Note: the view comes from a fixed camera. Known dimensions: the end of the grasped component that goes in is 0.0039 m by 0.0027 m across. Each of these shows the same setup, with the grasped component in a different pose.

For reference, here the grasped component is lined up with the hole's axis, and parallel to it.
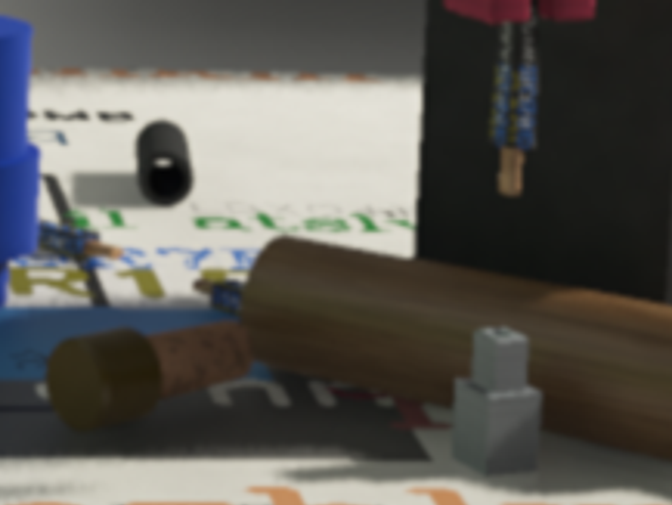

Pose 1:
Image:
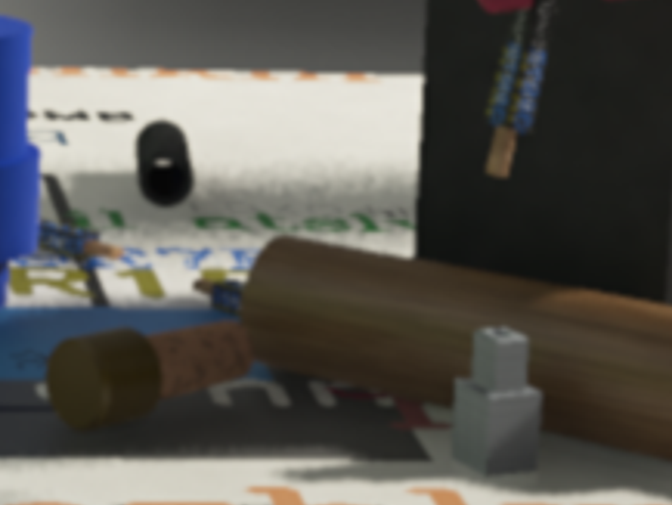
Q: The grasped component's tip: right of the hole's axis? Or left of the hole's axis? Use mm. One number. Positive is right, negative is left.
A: -2
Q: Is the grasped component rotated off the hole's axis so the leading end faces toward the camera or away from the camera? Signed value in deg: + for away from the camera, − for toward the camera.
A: -6
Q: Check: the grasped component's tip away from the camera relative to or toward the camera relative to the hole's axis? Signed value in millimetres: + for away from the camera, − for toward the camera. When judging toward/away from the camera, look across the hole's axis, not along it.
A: -5
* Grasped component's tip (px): (496, 174)

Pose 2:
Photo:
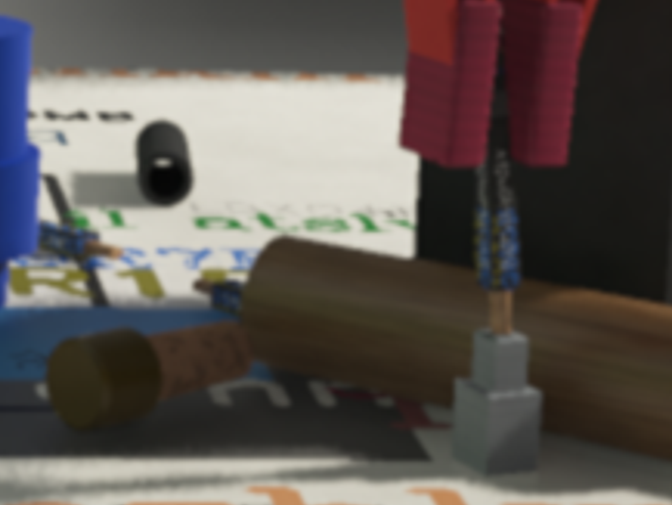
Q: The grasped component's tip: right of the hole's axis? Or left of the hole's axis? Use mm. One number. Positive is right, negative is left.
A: 0
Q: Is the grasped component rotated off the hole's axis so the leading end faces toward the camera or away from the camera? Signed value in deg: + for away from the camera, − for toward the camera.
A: +4
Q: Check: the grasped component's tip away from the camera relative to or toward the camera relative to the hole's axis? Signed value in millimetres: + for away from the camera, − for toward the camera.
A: 0
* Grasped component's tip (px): (500, 331)

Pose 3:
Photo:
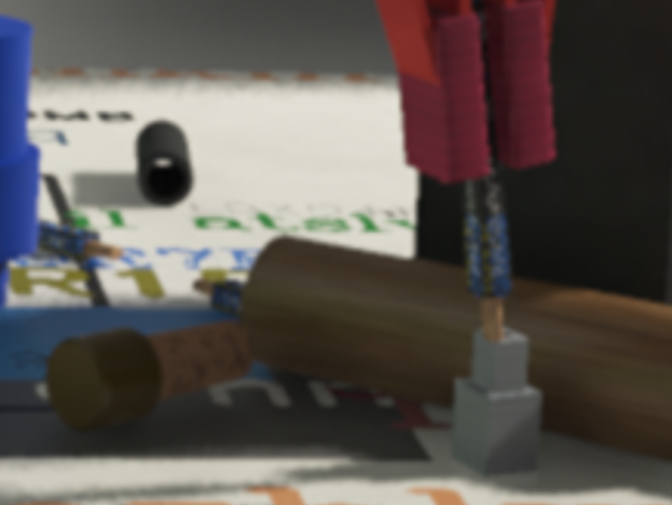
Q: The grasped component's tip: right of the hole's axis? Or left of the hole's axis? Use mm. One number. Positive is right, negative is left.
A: -1
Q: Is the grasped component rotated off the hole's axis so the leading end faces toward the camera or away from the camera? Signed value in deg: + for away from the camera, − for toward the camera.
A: +5
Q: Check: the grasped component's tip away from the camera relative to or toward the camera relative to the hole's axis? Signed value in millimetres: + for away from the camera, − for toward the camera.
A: -5
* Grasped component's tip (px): (493, 338)

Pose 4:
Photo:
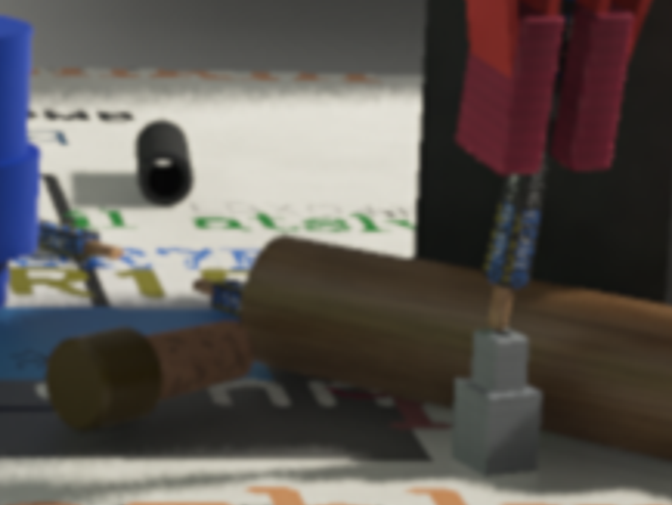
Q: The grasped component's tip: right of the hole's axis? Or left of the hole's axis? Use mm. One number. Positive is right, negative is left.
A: -1
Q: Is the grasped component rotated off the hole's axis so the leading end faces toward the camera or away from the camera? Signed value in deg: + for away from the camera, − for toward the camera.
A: +5
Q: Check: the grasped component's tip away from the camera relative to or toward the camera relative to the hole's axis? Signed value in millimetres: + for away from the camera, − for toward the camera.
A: +2
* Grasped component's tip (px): (496, 326)

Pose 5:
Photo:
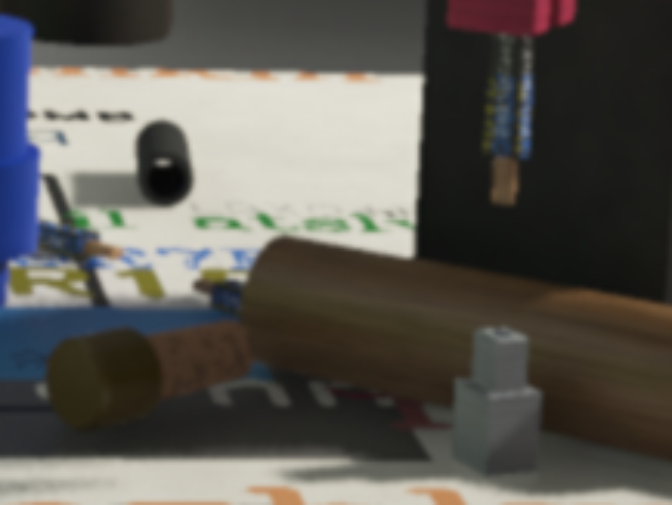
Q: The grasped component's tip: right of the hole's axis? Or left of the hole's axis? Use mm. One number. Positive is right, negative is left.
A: -1
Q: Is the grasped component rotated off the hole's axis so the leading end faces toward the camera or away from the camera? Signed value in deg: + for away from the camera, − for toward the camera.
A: 0
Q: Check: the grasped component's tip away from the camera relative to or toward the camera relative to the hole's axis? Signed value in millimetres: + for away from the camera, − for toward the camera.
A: +2
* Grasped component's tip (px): (503, 202)
